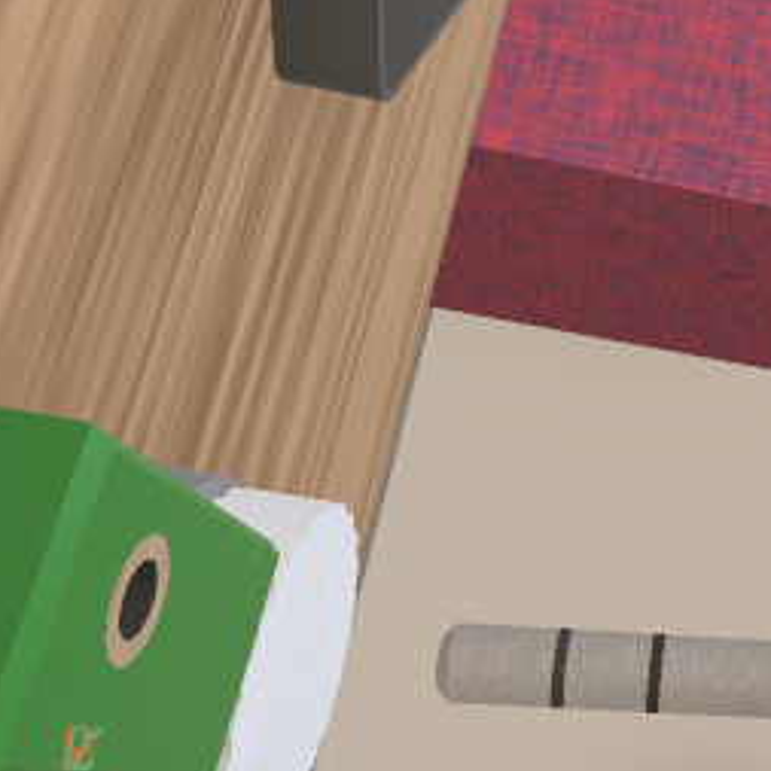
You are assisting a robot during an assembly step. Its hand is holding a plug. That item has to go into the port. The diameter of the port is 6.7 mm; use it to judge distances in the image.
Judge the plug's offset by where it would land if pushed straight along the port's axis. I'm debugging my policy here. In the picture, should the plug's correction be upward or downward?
Upward
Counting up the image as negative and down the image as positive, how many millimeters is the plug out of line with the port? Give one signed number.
+1.4 mm
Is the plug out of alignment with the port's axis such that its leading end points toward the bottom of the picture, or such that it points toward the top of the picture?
Down
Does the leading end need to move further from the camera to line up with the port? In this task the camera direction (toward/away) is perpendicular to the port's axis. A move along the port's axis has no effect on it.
Yes
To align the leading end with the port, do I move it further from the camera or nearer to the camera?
Further
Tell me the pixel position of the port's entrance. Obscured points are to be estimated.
(138, 599)
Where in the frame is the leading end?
(442, 661)
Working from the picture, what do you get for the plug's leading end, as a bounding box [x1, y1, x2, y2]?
[435, 634, 448, 690]
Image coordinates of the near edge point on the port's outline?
(122, 597)
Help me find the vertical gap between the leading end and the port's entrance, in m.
0.0254
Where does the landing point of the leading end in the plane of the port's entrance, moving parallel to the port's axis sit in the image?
(105, 613)
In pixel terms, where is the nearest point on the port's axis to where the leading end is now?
(456, 646)
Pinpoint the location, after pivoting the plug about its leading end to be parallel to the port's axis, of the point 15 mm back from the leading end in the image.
(629, 689)
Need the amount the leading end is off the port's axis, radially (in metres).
0.0058
